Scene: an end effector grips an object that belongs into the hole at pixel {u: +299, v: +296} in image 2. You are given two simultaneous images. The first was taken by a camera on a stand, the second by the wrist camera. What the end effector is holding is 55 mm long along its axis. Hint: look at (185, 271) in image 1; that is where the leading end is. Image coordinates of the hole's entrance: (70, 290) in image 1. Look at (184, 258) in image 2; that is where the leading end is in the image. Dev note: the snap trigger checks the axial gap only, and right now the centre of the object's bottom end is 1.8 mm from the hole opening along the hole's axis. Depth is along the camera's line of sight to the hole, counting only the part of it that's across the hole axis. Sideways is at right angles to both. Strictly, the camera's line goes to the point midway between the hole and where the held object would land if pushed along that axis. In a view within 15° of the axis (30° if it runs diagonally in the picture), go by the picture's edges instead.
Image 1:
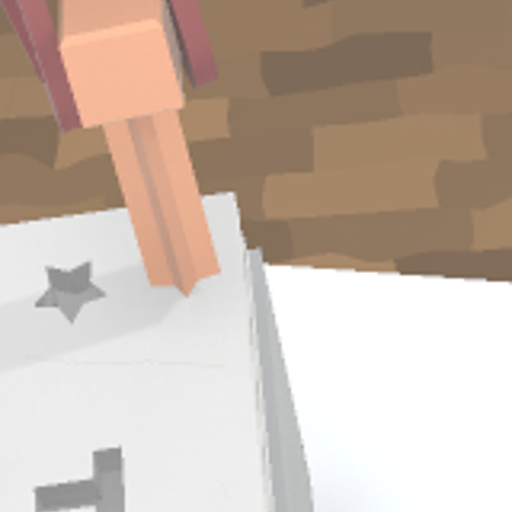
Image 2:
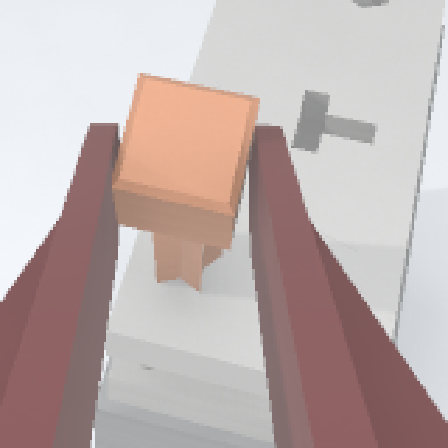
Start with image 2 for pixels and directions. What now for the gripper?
Swing the object's upper end 18 degrees away from the camera, pivoting on its leading end. Move the object 18.6 mm right and 3.3 mm towards the camera. Then push it straight in.
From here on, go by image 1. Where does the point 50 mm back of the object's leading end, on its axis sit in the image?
(115, 28)
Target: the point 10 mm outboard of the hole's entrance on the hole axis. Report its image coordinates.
(59, 259)
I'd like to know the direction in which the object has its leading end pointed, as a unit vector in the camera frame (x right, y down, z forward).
[0.14, 0.81, 0.57]
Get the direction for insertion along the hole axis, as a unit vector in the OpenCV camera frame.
[0.04, 0.62, 0.79]
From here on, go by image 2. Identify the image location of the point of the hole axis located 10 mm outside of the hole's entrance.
(304, 262)
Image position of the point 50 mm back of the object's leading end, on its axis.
(185, 153)
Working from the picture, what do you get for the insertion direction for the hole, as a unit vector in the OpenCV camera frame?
[0.00, 0.70, 0.72]
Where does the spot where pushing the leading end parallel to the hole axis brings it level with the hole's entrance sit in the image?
(184, 264)
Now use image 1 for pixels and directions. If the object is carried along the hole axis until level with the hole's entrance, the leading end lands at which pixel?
(186, 277)
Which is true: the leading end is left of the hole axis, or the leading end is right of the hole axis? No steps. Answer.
right
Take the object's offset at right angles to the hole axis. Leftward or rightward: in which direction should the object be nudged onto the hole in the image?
Leftward
